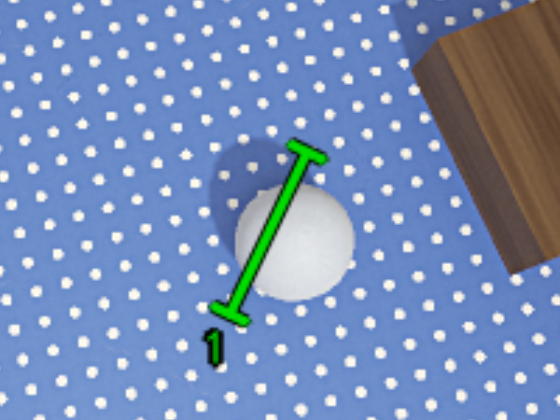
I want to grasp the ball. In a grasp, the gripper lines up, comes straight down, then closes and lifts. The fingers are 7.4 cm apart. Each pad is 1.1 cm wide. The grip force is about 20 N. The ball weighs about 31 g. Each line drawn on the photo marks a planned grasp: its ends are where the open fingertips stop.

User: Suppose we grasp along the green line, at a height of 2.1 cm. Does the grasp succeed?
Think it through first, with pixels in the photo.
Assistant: Open fingertips: (229, 314) and (307, 152)
Way in: clear.
The fingers overlap it by 2.5 cm from their tips.
Width at the pads: 4.4 cm
Once gripped, the pads press on it about 10° from head-on.
Weight: about 31 g
Center of mass: (293, 242), 1.0 cm horizontally from the middle of where it's gripped
The pads can hold that.
Answer: Yes
